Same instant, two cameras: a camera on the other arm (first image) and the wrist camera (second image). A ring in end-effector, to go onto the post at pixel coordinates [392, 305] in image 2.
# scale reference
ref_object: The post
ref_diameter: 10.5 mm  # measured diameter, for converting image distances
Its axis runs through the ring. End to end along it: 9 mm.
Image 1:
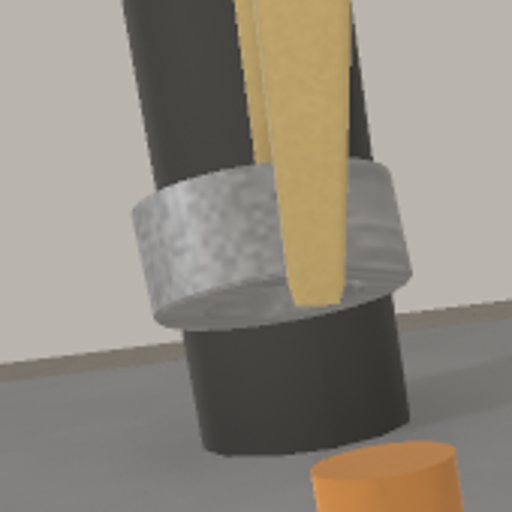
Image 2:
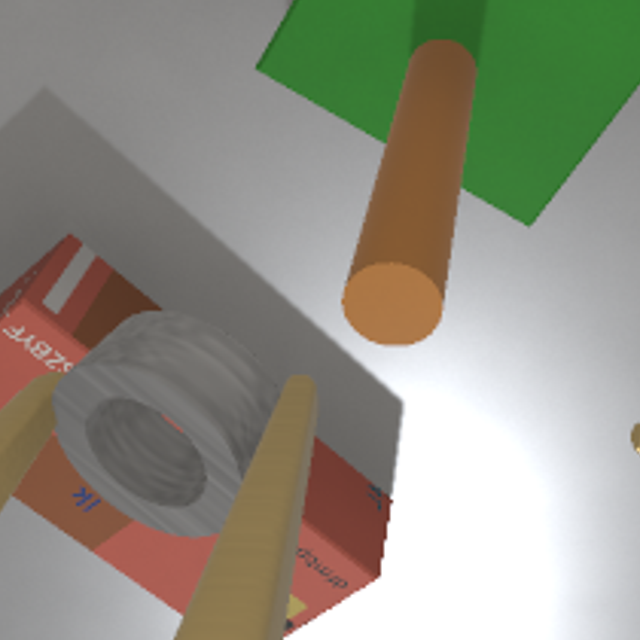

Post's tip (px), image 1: [383, 460]
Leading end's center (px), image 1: [286, 300]
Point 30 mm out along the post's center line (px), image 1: [316, 40]
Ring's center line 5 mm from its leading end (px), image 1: [272, 239]
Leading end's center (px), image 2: [198, 395]
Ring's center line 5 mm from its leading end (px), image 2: [168, 428]
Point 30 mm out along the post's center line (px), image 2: [347, 517]
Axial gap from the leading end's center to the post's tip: 10.0 mm
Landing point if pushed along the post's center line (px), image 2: [224, 335]
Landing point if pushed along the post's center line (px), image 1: [306, 421]

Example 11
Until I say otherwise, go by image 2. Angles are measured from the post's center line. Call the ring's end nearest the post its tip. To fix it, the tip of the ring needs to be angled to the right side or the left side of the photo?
It needs to be angled to the left side.

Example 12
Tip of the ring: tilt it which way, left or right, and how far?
17° to the left

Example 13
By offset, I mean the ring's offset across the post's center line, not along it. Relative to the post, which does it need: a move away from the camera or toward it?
toward

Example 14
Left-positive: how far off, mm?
15.6 mm

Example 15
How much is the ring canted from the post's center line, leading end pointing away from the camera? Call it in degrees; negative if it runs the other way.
-8

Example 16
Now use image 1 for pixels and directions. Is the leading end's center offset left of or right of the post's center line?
Left
